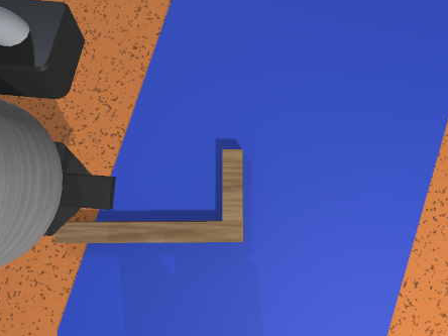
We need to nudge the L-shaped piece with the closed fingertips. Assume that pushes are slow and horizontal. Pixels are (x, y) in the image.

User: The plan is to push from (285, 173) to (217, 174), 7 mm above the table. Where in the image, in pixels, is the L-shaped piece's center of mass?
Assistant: (173, 218)

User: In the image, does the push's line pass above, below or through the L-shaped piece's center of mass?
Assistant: Above it

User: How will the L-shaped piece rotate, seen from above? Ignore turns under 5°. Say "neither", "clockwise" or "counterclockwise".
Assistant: counterclockwise
